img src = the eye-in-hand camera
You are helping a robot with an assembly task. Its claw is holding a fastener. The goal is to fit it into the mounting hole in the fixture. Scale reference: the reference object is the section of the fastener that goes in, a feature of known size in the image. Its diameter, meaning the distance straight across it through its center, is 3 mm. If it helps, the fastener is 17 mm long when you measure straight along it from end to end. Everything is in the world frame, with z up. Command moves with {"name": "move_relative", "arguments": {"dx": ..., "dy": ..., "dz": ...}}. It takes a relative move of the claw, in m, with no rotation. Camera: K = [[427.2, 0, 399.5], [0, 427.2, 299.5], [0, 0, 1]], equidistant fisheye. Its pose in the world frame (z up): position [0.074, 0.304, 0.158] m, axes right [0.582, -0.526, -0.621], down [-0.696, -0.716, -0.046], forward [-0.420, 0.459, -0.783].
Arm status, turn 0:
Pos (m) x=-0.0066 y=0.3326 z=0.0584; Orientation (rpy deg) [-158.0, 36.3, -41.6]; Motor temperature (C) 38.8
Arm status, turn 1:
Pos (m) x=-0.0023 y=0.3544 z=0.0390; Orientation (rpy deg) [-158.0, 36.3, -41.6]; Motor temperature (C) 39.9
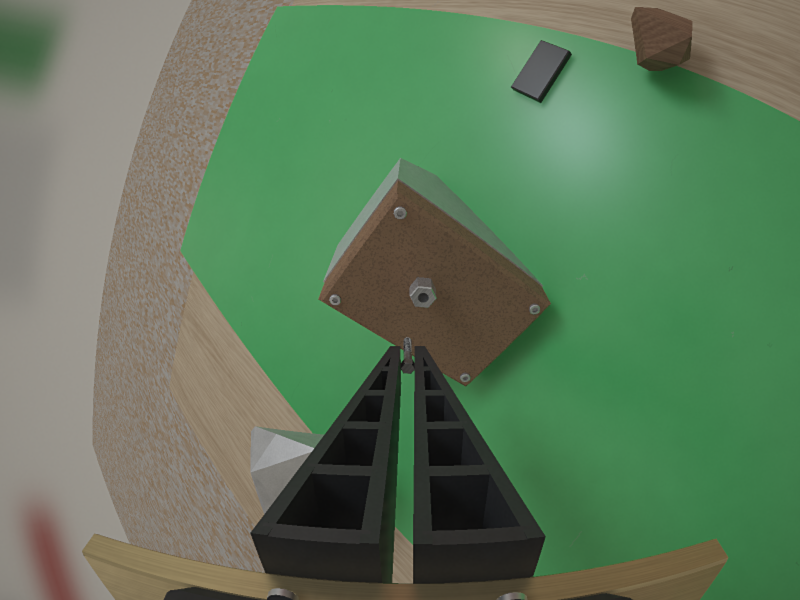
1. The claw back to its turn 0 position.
{"name": "move_relative", "arguments": {"dx": -0.0043, "dy": -0.0218, "dz": 0.0194}}
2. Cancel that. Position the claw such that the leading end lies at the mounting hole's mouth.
{"name": "move_relative", "arguments": {"dx": 0.0146, "dy": 0.0083, "dz": -0.0028}}
